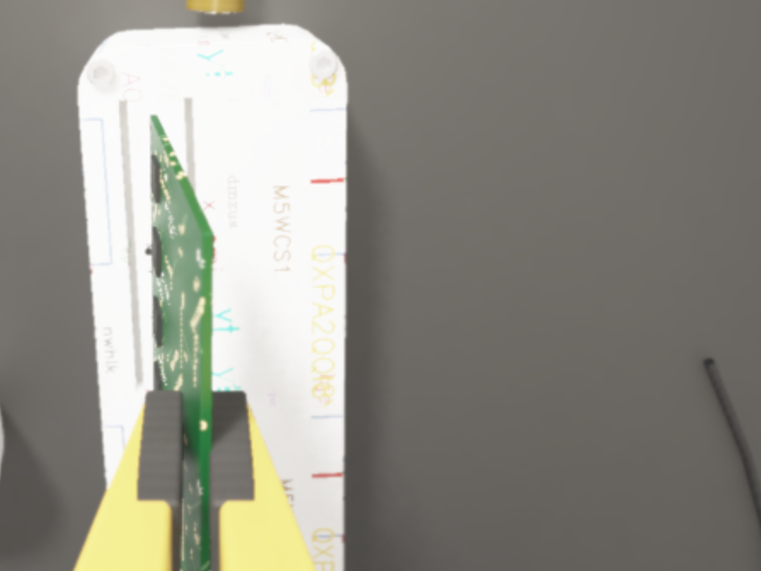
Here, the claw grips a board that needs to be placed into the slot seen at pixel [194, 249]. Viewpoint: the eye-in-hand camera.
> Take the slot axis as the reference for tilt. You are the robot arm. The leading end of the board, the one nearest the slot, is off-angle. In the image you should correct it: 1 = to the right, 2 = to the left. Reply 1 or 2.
1
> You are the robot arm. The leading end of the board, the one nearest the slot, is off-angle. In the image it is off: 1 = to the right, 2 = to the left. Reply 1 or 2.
2
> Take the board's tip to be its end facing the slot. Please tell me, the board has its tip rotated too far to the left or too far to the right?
Too far to the left.
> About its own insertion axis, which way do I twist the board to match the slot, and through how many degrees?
Counterclockwise, through 2 degrees.
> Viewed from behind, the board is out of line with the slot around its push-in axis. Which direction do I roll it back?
Counterclockwise
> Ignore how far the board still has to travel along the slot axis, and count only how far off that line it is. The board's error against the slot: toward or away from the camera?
Toward
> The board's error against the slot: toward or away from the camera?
Toward
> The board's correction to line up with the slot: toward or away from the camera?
Away
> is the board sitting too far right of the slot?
no
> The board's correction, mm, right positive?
8.5 mm
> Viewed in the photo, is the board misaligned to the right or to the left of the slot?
Left
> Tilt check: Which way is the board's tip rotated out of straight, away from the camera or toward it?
The tip is rotated 3° toward the camera.
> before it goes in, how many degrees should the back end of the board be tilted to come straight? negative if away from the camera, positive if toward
+3°
